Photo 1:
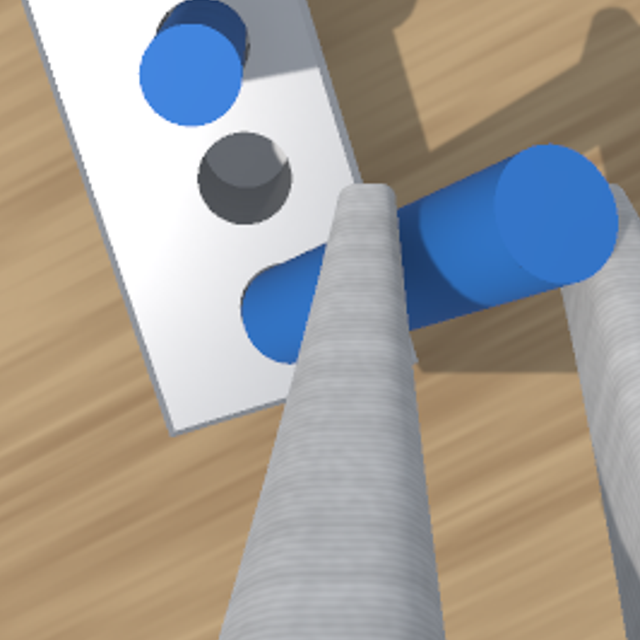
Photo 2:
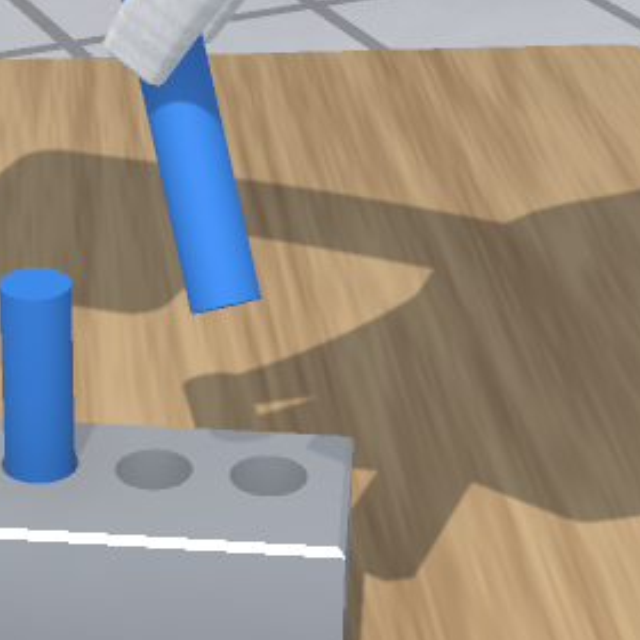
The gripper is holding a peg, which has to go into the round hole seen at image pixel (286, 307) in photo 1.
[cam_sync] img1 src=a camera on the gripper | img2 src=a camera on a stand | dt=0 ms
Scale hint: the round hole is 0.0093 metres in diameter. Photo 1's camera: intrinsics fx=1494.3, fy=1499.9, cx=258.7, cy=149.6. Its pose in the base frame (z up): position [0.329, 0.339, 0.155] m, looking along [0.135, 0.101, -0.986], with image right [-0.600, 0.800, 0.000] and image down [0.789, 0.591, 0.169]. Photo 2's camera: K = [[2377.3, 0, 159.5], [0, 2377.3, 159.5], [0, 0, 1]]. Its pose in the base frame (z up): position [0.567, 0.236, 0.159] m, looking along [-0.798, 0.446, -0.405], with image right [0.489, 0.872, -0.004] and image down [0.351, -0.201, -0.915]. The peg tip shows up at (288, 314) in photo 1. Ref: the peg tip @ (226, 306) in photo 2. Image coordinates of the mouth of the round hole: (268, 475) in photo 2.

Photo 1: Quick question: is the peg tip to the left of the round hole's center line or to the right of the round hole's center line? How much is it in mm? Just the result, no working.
0 mm
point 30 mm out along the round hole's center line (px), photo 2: (272, 249)
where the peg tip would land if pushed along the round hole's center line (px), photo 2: (224, 467)
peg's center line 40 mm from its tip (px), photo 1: (529, 223)

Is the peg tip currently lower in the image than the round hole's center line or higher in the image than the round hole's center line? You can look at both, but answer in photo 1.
higher

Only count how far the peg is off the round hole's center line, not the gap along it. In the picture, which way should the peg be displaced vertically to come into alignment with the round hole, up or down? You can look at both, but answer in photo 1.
Down
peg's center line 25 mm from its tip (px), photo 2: (179, 97)

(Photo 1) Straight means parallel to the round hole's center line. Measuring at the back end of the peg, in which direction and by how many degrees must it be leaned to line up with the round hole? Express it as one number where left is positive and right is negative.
+21°

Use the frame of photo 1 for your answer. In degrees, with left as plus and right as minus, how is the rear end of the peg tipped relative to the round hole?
-21°
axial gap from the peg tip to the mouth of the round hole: 22 mm
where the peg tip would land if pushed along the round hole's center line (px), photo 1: (284, 254)

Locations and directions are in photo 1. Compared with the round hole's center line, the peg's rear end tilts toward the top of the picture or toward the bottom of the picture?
up

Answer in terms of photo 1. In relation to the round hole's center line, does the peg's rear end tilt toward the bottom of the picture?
no
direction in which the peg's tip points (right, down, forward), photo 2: [0.22, 0.97, -0.09]
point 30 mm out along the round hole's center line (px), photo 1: (293, 410)
